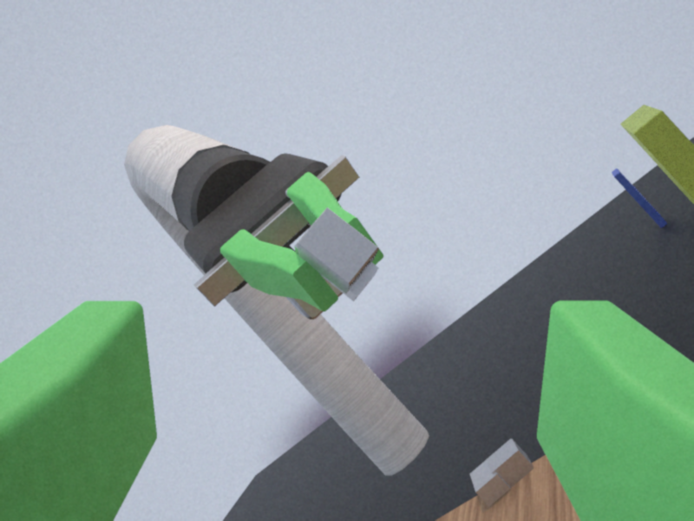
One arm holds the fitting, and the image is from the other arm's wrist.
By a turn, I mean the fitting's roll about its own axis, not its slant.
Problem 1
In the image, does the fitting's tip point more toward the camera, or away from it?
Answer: toward

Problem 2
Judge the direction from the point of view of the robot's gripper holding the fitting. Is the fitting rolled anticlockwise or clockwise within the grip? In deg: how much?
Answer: 8° clockwise
